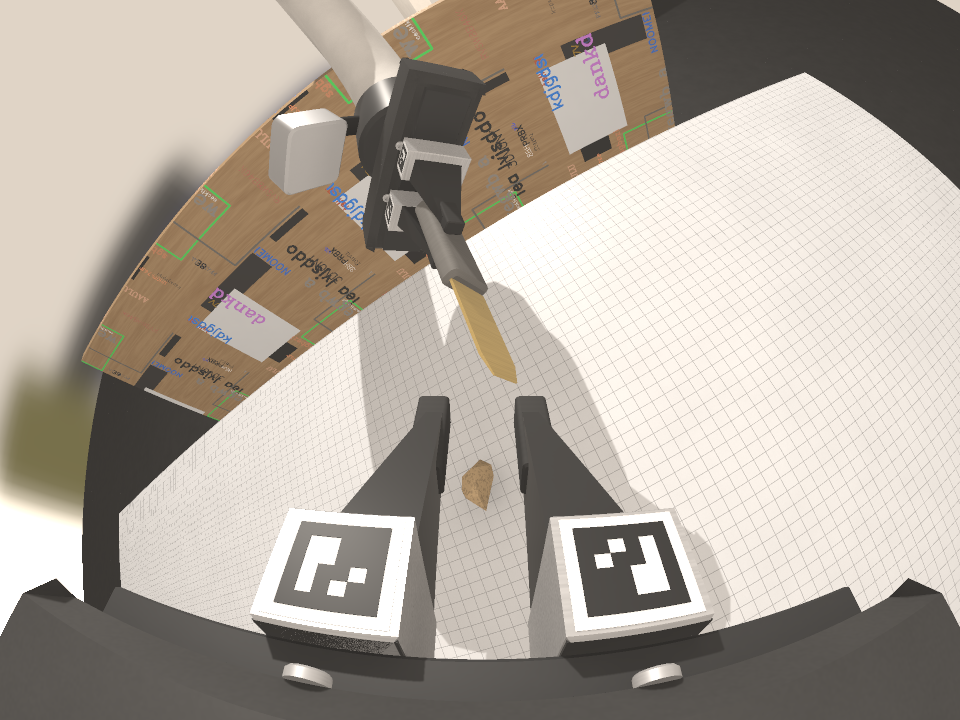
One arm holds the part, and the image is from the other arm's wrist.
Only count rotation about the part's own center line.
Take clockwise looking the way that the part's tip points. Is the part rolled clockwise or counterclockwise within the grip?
Counterclockwise

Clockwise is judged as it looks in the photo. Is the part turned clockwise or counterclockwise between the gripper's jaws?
Clockwise

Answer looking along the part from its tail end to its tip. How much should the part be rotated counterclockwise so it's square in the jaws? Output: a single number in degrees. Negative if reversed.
-29.0

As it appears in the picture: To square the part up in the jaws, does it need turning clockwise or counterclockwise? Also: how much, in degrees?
Counterclockwise, 29.0°
